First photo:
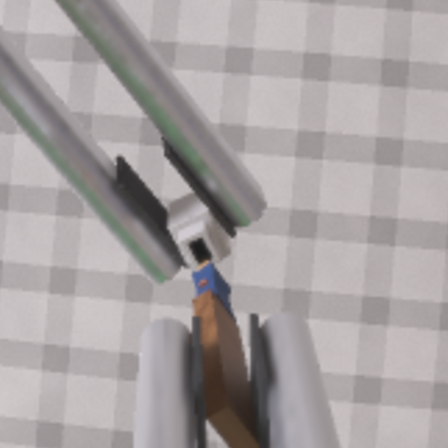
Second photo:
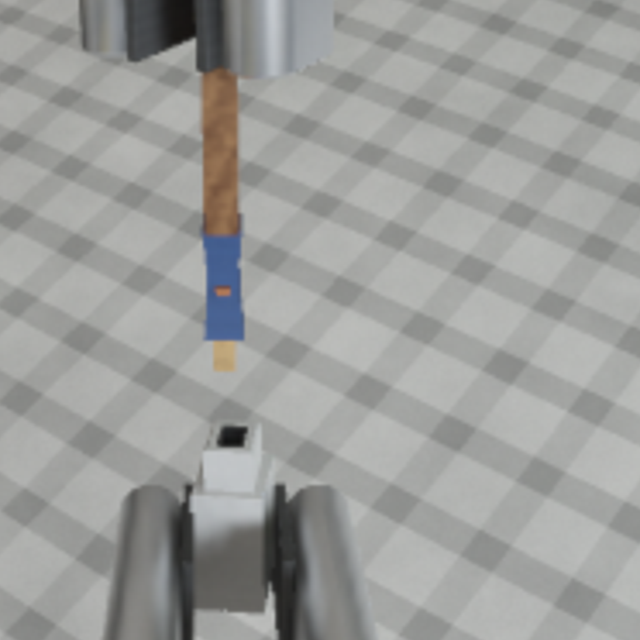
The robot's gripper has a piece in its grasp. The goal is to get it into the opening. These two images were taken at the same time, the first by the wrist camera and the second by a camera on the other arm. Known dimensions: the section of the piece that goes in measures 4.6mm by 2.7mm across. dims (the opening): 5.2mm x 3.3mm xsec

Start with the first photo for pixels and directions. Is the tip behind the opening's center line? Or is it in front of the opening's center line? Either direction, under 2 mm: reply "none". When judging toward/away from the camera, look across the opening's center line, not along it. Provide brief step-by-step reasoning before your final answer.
The first photo: tip at (209, 271), opening at (200, 251)
The second photo: tip at (225, 364), opening at (232, 436)
Let g be the gap along the axis, d the offset away from the first photo's camera, and s the offset to the right in the first photo
s ≈ 1.6 mm
In the first photo it looks 4.2 mm out along the axis: 0.33 g + 0.94 d - 0.01 s = 4.2
In the second photo it looks 9.0 mm out along the axis: 0.86 g + 0.43 d + 0.27 s = 9.0
Solving: g = 9.4 mm, d = 1.2 mm
So: none
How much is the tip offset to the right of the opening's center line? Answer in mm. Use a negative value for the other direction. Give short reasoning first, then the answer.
Tip at (209, 271), opening at (200, 251)
Gap along the axis ≈ 9.4 mm
Pushed straight in, it lands at (208, 255)
Its miss has a component of 7.7 px to the right
Scale that way ≈ 4.84 px/mm
Offset = 7.7 / 4.84 = 1.6 mm
So: 1.6
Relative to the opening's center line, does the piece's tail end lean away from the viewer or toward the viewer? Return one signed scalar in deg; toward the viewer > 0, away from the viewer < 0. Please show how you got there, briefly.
Tip at (209, 271)
50 mm back along its center line: (229, 399)
If it were straight, that would be at (217, 381)
The difference has a component of 19.5 px away from the viewer
At about 5.6 px/mm, that's 19.5 / 5.6 = 3.5 mm
Its tail end leans asin(3.5 / 50) = 4° that way, so its tip points toward the viewer
So: -4
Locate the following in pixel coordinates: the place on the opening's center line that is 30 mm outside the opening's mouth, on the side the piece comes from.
(203, 305)
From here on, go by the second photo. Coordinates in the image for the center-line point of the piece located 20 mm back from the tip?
(222, 212)
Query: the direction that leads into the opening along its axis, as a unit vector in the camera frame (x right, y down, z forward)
[0.03, 0.89, 0.46]
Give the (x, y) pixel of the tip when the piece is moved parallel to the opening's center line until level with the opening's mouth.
(226, 429)
